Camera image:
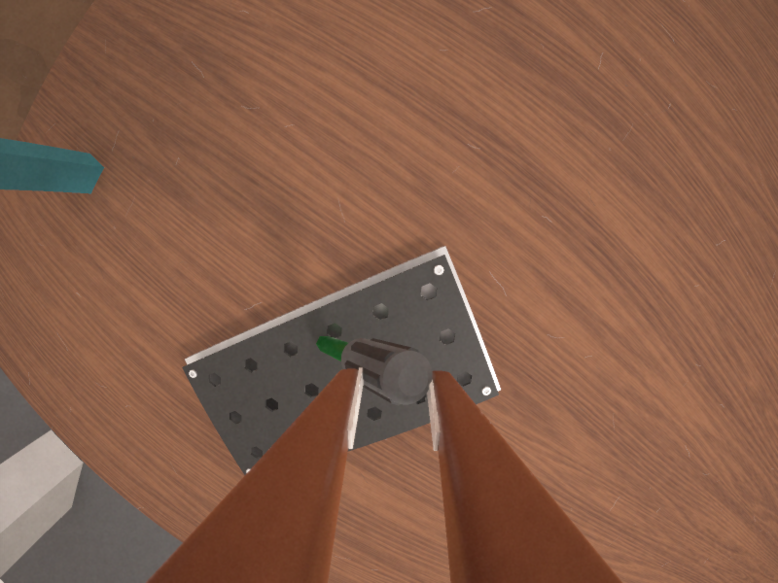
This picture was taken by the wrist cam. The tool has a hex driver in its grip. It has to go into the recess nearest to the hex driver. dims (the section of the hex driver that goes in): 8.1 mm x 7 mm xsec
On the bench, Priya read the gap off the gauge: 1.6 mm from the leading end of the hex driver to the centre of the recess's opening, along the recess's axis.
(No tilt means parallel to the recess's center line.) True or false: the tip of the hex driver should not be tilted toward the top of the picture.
False
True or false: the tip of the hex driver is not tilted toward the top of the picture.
True
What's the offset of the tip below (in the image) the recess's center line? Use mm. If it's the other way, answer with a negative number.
6
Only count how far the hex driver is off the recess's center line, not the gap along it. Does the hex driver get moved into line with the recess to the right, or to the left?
right
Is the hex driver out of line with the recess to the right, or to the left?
left
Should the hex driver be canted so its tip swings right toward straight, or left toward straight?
Right
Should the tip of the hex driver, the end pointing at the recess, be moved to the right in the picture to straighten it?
Yes
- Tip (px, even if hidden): (323, 343)
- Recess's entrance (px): (334, 331)
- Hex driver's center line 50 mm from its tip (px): (356, 357)
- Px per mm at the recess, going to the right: 2.0
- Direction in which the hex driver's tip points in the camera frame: [-0.40, 0.02, 0.92]
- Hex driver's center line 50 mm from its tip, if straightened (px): (299, 382)
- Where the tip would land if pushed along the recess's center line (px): (324, 342)
